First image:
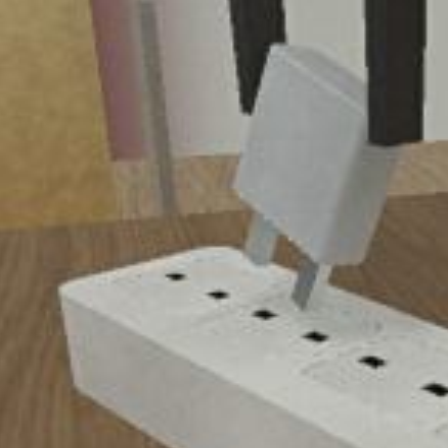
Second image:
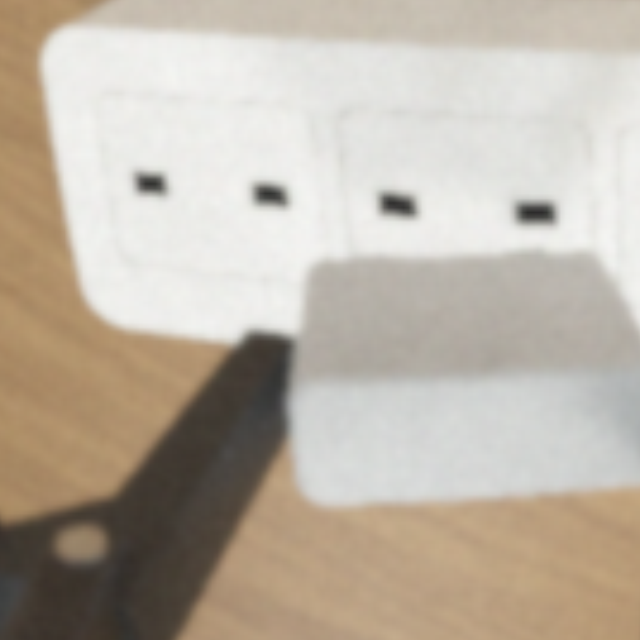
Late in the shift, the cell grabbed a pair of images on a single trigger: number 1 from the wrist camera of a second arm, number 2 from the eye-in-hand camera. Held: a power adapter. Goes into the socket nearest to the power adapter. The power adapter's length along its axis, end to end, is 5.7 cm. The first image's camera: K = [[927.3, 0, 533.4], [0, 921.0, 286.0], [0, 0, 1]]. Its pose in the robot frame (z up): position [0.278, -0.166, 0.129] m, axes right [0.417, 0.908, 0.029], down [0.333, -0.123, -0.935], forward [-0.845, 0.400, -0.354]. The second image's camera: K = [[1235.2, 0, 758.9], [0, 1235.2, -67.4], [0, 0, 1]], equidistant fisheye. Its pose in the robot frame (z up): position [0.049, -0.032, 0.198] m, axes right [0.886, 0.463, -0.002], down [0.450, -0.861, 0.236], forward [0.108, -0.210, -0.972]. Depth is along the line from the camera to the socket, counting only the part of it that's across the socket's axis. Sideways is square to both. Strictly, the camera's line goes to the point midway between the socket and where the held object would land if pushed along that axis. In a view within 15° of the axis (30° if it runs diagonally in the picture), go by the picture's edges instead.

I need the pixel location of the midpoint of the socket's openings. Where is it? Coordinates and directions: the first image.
[289, 325]
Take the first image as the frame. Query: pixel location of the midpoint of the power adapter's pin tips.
[278, 283]
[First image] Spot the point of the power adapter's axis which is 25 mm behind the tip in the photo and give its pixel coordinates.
[304, 198]
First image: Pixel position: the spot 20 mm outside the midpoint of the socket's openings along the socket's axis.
[284, 254]
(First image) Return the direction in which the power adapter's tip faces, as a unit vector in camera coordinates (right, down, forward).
[-0.36, 0.85, 0.39]
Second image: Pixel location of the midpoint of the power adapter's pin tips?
[448, 262]
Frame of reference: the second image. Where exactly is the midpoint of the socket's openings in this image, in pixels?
[465, 209]
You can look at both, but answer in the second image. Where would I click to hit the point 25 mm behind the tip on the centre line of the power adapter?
[461, 326]
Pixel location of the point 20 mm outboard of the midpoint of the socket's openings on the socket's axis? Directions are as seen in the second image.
[435, 272]
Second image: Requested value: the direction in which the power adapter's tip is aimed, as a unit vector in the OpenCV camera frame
[-0.31, -0.07, 0.95]
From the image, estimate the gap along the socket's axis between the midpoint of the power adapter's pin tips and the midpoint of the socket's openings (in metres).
0.0126
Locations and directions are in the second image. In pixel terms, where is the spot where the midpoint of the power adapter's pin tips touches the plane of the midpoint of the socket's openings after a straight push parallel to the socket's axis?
[466, 223]
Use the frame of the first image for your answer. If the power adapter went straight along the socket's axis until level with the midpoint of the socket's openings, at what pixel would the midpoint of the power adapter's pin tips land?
[282, 328]
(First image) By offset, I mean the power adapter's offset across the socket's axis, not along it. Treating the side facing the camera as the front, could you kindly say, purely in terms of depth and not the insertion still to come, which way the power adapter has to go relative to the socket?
Toward the back
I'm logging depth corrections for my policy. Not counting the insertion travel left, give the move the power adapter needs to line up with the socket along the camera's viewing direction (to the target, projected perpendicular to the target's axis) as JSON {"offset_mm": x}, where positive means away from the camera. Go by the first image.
{"offset_mm": 1.3}
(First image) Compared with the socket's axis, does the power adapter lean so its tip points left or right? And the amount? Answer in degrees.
18 degrees left
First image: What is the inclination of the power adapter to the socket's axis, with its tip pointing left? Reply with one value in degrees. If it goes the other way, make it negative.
18
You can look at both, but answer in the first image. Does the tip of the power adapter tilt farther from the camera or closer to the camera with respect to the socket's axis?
farther
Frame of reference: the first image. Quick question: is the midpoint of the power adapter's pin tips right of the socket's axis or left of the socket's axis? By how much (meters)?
0.0020 m left
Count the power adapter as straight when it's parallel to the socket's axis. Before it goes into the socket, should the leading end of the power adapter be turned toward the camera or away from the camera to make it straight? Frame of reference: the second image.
toward
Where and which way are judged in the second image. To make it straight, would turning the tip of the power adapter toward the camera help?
Yes
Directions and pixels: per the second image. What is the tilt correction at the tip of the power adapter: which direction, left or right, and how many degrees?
Right, 12°
